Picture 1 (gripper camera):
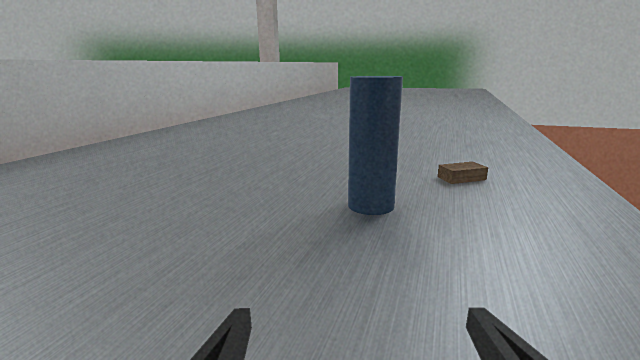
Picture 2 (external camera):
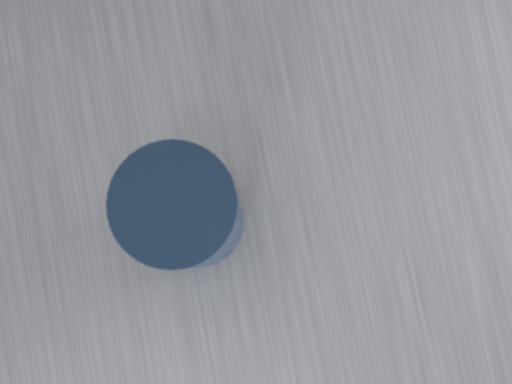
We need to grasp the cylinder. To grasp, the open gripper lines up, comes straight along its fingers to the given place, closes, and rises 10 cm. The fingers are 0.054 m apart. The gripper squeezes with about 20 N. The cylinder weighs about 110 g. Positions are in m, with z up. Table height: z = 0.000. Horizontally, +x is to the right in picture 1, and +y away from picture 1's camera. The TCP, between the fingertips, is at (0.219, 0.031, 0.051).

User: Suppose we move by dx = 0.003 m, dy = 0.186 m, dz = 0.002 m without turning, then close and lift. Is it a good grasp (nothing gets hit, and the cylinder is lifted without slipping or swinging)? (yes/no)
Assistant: no
